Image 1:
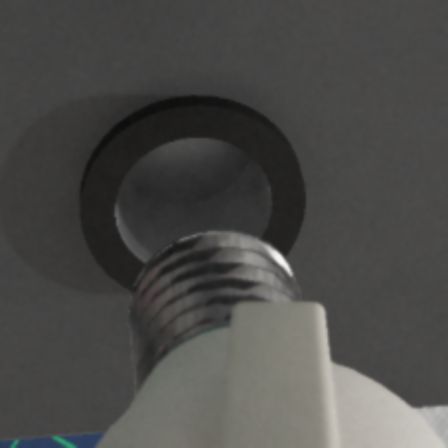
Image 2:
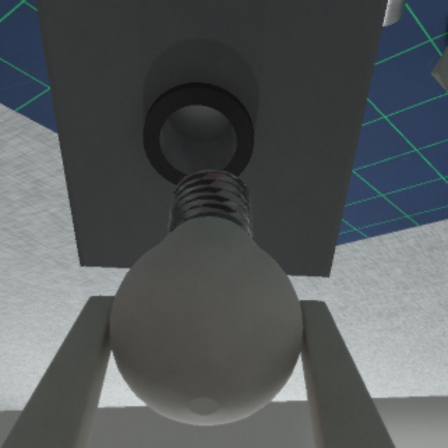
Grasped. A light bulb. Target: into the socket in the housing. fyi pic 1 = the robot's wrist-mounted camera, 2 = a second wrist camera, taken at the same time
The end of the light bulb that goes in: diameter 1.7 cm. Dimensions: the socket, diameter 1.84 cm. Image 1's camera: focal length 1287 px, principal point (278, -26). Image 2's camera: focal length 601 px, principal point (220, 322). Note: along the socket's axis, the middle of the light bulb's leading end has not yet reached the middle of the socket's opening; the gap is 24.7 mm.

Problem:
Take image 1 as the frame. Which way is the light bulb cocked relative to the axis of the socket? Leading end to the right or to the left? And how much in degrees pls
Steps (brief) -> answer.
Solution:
Leading end at (212, 299)
10 mm back along its center line: (225, 361)
If it were straight, that would be at (222, 363)
The difference has a component of 2.9 px to the right
At about 11.05 px/mm, that's 2.9 / 11.05 = 0.3 mm
Its back end leans asin(0.3 / 10) = 2° that way, so its leading end points to the left
Final answer: Left, 2 deg

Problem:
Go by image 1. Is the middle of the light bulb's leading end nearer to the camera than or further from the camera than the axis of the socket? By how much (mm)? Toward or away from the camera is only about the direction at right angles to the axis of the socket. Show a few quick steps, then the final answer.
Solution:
Image 1: leading end at (212, 299), socket at (194, 208)
Image 2: leading end at (211, 201), socket at (198, 142)
Let g be the gap along the axis, d the offset away from image 1's camera, and s the offset to the right in image 1
s ≈ 0.5 mm
In image 1 it looks 9.0 mm out along the axis: 0.51 g + 0.86 d = 9.0
In image 2 it looks 4.1 mm across the axis (right is positive): -0.98 d + 0.22 s = 4.1
Solving: g = 24.5 mm, d = -4.1 mm
Final answer: Nearer, 4.1 mm

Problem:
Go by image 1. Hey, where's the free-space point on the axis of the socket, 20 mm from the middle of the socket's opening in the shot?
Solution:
(209, 307)

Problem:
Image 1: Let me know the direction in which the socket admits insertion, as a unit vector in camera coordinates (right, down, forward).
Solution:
[-0.14, -0.34, 0.93]

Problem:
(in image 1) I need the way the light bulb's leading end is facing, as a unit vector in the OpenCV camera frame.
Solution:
[-0.16, -0.32, 0.93]

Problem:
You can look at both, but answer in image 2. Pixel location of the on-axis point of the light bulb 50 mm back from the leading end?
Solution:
(204, 392)

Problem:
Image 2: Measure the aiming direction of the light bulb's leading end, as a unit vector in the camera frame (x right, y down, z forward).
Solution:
[0.01, -0.72, 0.69]

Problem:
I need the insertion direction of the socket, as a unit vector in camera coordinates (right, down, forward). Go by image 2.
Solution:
[0.03, -0.70, 0.71]

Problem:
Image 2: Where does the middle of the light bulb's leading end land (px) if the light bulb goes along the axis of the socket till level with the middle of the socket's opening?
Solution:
(215, 142)

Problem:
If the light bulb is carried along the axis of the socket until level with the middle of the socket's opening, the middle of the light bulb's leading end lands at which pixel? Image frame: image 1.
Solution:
(193, 177)
